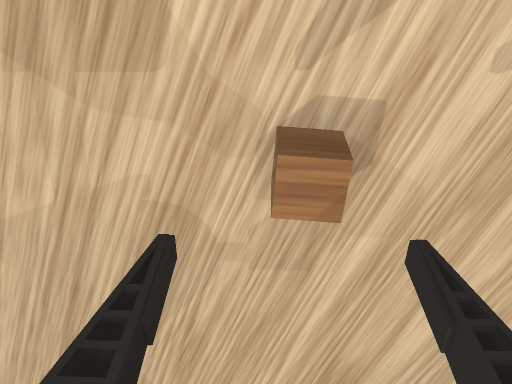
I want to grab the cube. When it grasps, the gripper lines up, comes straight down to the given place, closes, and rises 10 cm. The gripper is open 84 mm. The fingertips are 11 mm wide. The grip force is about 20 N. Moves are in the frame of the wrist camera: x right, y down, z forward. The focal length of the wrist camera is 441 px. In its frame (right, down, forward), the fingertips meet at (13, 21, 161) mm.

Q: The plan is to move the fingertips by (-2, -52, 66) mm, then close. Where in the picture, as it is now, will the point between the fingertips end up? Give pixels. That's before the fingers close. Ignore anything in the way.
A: (277, 131)

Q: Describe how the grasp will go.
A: A finger catches its edge, and pushes it aside.
